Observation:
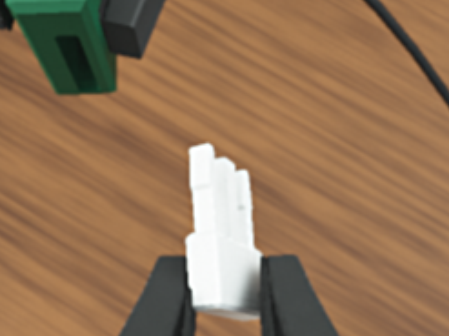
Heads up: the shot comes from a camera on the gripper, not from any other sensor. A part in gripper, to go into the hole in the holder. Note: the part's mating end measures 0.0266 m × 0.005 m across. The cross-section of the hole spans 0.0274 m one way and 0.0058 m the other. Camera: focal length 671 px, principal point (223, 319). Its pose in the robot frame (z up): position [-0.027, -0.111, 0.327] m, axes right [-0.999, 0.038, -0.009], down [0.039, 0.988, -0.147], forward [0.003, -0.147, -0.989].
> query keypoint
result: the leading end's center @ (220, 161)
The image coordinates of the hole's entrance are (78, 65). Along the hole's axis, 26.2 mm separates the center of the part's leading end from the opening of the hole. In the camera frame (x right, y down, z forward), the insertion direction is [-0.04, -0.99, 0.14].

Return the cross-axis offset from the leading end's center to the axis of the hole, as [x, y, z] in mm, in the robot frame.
[34.8, 0.0, 1.4]
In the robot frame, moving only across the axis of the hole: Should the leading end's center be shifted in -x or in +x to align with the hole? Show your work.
Move right ≈ -34.7 mm, along [-0.99, 0.00, -0.11]
Move away from the camera ≈ 2.3 mm, along [0.11, -0.01, -0.99]
x: -34.7 × -0.99 + 2.3 × 0.11 = 34.6 mm
So: +x
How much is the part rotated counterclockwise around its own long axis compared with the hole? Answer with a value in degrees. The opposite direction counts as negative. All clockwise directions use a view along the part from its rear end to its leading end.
24
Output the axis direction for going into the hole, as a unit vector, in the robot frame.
[0.00, -1.00, 0.01]
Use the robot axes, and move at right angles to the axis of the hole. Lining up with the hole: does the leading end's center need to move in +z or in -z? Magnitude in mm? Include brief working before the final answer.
Move right ≈ -34.7 mm, along [-0.99, 0.00, -0.11]
Move away from the camera ≈ 2.3 mm, along [0.11, -0.01, -0.99]
z: -34.7 × -0.11 + 2.3 × -0.99 = 1.5 mm
So: +z, 1.5 mm
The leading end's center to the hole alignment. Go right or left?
left
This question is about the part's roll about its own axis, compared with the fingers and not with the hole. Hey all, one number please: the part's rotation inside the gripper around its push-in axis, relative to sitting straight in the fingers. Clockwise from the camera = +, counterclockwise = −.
-24°
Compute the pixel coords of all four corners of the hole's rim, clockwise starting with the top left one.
(53, 35), (78, 34), (100, 90), (79, 91)
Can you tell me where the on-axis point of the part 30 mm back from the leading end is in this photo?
(229, 280)
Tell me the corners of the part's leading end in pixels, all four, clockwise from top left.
(189, 149), (208, 144), (248, 172), (230, 176)
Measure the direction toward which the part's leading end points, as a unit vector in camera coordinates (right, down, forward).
[-0.07, -0.99, 0.12]
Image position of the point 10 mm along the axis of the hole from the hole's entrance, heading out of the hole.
(79, 103)
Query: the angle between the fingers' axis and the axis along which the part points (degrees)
51°
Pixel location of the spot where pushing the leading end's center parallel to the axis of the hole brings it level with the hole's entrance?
(216, 62)
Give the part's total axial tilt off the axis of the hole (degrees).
2°
